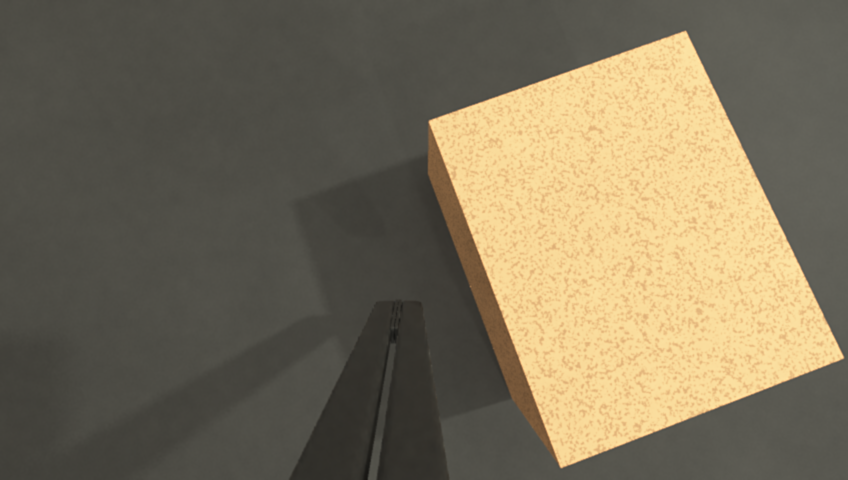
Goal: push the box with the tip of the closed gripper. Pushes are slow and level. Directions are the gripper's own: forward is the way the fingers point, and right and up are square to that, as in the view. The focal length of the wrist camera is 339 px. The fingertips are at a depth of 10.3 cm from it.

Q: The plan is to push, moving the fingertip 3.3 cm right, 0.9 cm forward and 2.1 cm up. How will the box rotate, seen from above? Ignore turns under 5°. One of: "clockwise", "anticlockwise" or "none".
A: clockwise
